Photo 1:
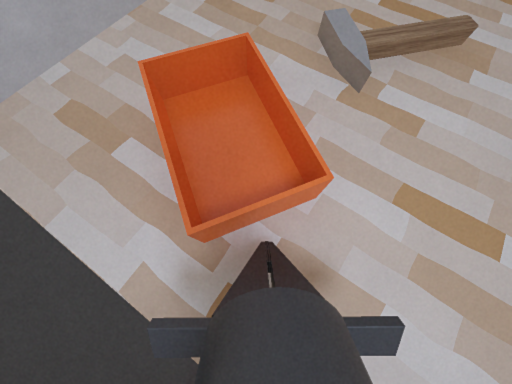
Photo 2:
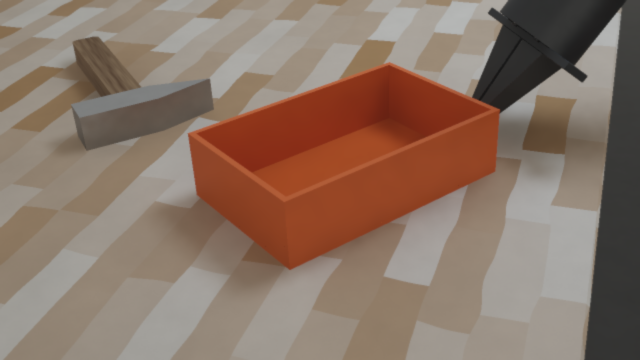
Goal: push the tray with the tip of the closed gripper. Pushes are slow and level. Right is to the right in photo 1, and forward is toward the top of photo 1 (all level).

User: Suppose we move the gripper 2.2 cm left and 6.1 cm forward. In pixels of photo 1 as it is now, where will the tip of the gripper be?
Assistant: (242, 180)

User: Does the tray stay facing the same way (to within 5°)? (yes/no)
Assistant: yes
